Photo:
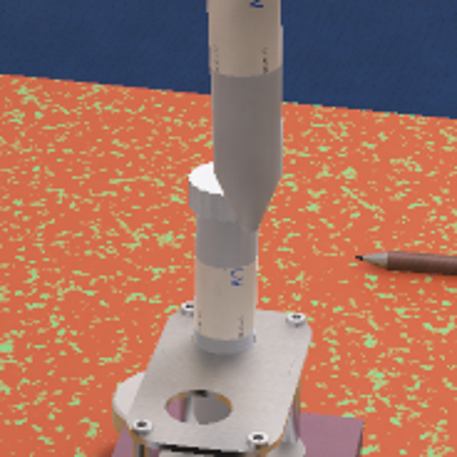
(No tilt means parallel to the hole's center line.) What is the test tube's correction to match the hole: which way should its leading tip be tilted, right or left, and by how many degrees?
Left, 3 degrees
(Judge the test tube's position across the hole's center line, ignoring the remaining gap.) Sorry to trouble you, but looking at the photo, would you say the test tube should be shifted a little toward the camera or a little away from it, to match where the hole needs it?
toward
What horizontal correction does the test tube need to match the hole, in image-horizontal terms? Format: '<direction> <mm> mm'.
left 12.2 mm
